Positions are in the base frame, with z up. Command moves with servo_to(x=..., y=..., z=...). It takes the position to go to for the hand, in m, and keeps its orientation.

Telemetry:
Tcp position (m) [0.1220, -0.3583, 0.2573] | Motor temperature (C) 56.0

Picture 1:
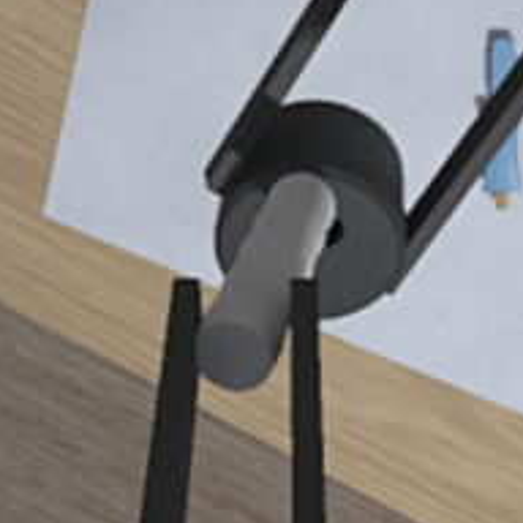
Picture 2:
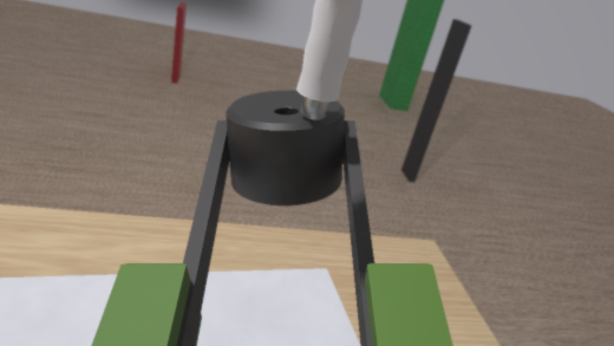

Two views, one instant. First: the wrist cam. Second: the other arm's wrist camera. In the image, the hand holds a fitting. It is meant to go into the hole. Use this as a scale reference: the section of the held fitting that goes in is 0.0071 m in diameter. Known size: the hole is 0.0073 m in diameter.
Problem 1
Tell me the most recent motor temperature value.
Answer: 56.0 C
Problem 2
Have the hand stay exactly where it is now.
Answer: servo_to(x=0.1220, y=-0.3583, z=0.2573)
